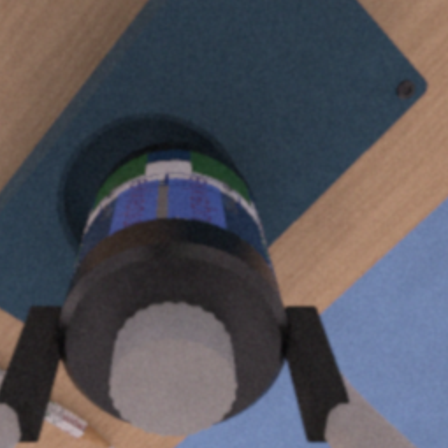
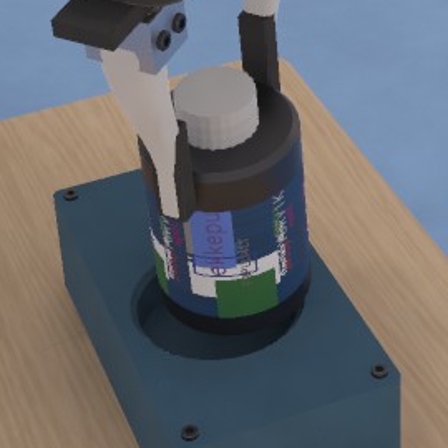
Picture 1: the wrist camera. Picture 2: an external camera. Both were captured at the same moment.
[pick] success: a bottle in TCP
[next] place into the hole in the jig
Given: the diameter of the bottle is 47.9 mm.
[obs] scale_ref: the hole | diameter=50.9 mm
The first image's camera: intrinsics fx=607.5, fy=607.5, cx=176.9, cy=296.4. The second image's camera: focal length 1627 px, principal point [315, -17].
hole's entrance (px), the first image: [150, 207]
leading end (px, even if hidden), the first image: [174, 218]
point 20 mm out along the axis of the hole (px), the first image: [155, 235]
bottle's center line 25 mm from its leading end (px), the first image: [174, 258]
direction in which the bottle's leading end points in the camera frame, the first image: [0.00, -0.52, 0.85]
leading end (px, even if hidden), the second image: [236, 283]
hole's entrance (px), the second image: [217, 299]
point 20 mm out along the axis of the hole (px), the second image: [213, 249]
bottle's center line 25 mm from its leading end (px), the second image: [229, 225]
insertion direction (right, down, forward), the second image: [0.03, 0.87, 0.49]
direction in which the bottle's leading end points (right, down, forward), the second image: [0.05, 0.82, 0.57]
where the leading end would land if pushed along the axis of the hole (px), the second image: [236, 288]
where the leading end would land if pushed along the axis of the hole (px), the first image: [173, 215]
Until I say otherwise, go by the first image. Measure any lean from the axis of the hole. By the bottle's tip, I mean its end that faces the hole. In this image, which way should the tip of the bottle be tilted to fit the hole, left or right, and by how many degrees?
Left, 6 degrees
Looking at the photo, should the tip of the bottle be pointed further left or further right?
It should be pointed further left.
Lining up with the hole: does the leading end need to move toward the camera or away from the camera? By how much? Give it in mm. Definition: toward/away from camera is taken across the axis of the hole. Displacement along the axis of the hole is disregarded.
toward, 4.2 mm
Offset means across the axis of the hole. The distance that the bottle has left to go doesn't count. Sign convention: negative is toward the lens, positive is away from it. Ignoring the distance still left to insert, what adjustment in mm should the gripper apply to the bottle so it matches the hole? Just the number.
-4.2
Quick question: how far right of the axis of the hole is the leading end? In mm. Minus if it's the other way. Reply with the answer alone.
6.2
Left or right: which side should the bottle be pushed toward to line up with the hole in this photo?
left
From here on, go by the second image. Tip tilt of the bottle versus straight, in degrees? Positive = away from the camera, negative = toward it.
+5°
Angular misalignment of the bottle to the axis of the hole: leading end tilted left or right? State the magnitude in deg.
right, 2 deg
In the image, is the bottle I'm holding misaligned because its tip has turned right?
Yes
